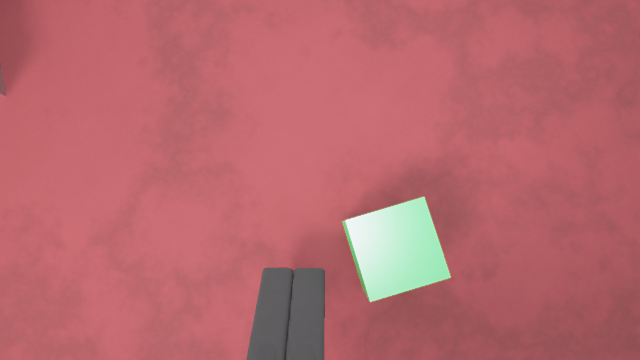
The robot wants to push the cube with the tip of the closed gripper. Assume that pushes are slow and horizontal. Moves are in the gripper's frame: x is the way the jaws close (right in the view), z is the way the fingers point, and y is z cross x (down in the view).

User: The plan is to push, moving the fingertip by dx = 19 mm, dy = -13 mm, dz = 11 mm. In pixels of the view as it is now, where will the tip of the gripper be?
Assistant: [355, 231]

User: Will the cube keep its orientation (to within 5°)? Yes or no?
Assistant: No
